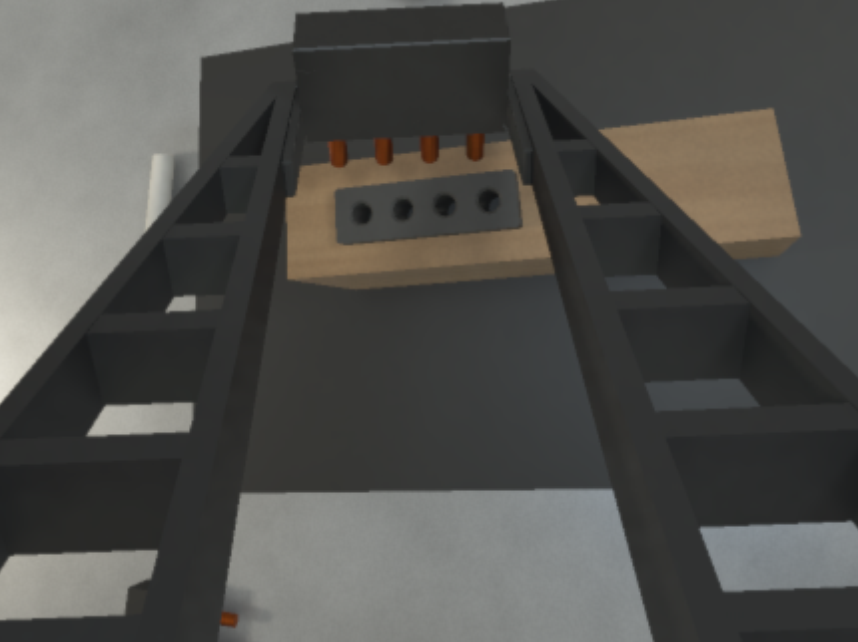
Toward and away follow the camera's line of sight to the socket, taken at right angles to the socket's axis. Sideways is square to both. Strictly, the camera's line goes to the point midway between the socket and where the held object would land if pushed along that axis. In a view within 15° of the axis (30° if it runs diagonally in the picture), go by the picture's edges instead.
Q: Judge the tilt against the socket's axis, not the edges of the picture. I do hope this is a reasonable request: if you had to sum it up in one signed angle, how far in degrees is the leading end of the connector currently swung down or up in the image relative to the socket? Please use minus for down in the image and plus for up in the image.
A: -33°

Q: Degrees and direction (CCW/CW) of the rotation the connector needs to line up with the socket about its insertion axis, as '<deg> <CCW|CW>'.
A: 4 CW

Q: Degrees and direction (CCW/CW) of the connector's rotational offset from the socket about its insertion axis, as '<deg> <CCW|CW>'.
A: 4 CCW

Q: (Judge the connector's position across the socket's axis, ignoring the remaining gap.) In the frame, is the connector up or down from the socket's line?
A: It's up from the line in the frame.

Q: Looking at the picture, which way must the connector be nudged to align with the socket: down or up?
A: Down

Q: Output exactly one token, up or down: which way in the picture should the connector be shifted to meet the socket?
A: down

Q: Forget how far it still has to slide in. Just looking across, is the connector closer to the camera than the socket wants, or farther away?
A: farther away
